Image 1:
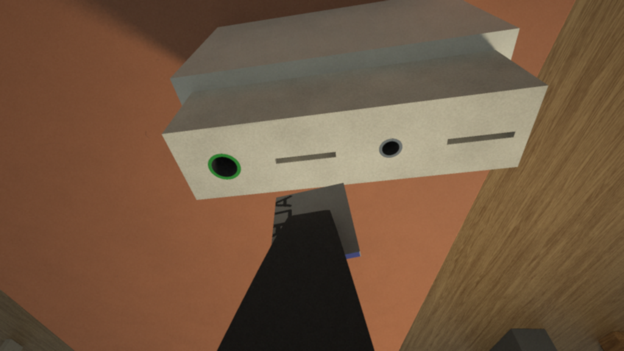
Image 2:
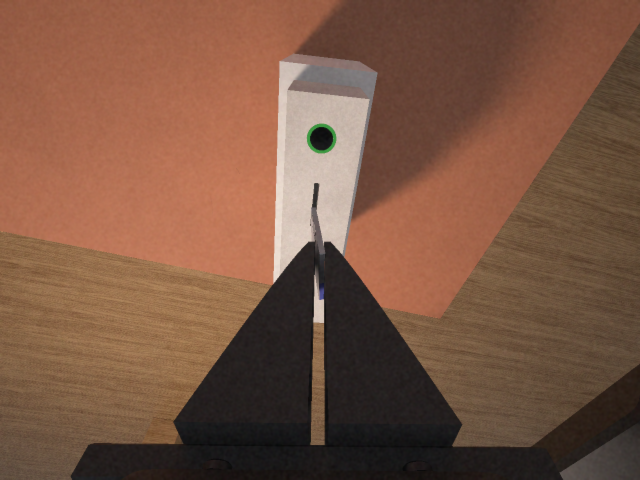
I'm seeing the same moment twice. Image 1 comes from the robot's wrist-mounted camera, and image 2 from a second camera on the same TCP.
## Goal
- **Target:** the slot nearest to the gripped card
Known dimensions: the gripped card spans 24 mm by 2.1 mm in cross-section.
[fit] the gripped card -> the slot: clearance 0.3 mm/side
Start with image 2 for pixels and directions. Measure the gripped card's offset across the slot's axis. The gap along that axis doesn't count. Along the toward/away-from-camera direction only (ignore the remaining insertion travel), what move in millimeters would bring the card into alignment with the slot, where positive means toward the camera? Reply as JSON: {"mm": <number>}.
{"mm": 2.0}
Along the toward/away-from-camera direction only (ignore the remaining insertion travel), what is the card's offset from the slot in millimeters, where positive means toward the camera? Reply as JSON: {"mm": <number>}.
{"mm": -2.0}
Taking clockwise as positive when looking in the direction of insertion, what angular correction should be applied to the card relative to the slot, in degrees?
5°
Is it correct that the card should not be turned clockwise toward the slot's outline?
No
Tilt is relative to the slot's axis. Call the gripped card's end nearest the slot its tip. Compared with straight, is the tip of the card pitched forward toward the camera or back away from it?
The tip is pitched forward toward the camera.
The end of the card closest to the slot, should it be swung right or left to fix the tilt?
It should be swung right.
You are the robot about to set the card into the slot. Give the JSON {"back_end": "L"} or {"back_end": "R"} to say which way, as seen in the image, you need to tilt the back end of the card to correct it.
{"back_end": "L"}
